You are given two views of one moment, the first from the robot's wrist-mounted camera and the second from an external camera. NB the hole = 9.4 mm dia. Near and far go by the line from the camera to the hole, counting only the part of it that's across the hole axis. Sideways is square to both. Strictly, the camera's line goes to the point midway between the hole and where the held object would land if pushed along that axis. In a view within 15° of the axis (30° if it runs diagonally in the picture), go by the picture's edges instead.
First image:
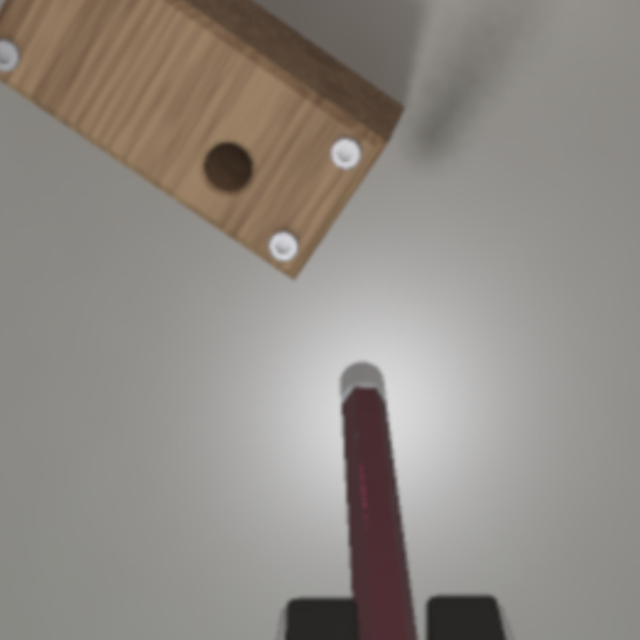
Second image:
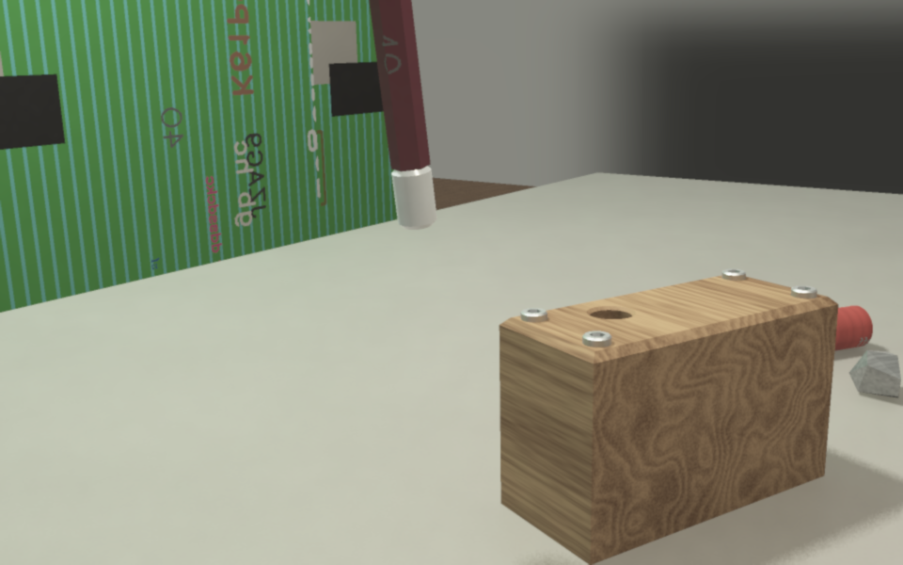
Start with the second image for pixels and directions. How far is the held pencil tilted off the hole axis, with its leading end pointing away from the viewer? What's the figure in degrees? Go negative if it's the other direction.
6
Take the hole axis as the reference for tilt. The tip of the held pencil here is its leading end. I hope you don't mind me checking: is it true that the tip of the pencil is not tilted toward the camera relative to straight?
Yes
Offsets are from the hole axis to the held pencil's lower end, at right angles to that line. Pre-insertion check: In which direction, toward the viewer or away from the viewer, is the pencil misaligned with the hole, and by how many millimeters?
Toward the viewer, 14.0 mm
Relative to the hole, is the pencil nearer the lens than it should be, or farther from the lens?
Nearer
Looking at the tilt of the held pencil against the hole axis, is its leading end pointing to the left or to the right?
right
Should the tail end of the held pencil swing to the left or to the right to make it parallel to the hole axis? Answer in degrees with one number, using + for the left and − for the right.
-4
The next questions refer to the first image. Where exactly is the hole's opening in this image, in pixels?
(227, 167)
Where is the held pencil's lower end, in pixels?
(361, 380)
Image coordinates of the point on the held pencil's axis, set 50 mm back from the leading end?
(372, 497)
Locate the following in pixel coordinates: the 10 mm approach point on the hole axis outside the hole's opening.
(217, 178)
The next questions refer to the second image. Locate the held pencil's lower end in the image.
(418, 225)
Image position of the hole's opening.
(611, 312)
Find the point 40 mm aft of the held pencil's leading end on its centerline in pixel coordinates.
(393, 25)
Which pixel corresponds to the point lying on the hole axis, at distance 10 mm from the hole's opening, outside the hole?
(612, 268)
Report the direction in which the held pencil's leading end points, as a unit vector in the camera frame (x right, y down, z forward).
[0.11, 0.93, 0.34]
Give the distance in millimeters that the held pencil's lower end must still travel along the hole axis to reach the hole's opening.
22.7 mm
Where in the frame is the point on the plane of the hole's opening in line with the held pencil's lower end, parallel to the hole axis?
(421, 331)
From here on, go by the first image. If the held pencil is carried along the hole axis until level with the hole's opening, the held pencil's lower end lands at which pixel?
(373, 343)
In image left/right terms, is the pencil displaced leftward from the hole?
No
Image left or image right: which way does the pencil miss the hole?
Image right
